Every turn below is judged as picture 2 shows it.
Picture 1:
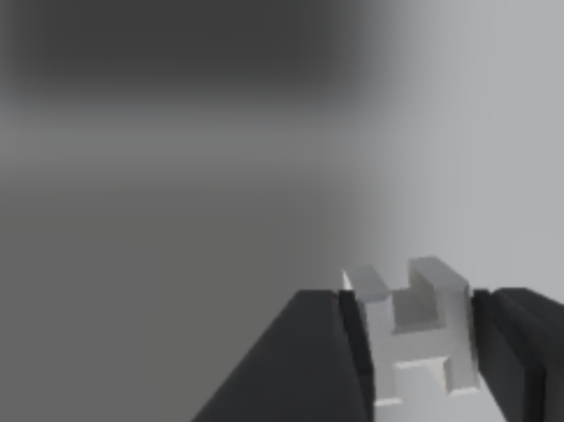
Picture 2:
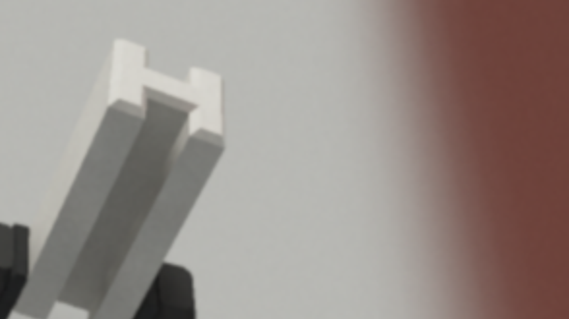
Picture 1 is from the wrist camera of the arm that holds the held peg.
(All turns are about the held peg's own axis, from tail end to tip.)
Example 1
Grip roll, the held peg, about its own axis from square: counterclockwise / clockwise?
clockwise
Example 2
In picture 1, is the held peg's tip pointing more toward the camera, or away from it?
away
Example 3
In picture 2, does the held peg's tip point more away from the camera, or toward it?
toward
